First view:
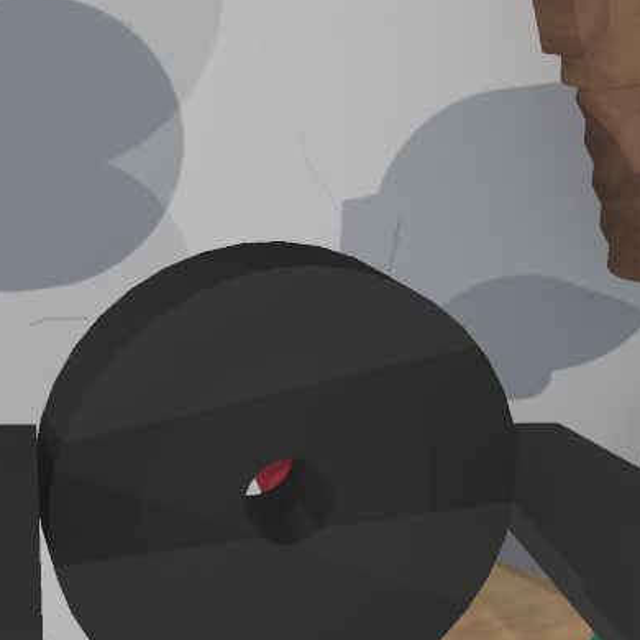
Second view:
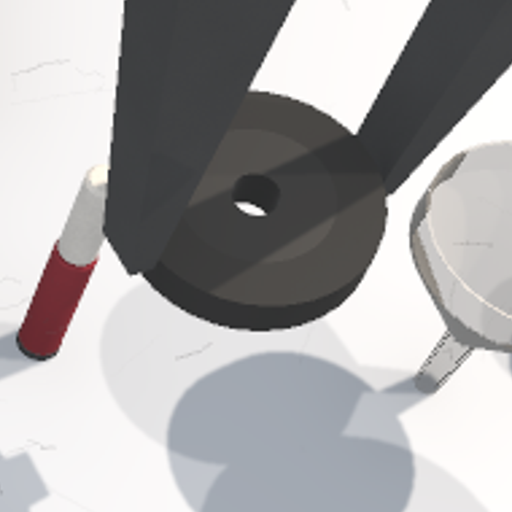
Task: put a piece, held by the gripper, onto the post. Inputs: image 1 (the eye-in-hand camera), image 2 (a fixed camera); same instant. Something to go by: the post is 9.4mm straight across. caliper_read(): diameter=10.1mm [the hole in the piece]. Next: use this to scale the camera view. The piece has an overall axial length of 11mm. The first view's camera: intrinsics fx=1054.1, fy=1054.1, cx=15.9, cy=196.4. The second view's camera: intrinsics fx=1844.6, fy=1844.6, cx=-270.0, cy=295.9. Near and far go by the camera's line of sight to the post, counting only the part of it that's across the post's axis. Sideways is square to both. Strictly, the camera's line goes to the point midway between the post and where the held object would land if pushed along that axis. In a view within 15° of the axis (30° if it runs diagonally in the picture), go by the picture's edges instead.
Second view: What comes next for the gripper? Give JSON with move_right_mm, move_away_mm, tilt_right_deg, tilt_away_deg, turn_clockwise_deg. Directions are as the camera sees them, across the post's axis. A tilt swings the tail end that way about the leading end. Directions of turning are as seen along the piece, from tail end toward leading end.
{"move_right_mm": -30.2, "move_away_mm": 3.9, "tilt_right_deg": 5, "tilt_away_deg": 6, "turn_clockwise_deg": 0}
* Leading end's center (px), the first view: [252, 455]
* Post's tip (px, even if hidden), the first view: [354, 599]
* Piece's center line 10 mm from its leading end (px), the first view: [284, 495]
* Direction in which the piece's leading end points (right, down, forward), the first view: [-0.13, -0.20, 0.97]
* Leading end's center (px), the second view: [245, 223]
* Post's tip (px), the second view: [107, 179]
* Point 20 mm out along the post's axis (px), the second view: [131, 122]
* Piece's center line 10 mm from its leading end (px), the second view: [254, 197]
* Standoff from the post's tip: 10.0 mm
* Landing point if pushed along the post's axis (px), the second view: [230, 250]
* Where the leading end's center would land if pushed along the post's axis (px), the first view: [235, 420]
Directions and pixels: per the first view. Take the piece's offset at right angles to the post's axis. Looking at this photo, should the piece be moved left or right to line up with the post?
It should be moved right.
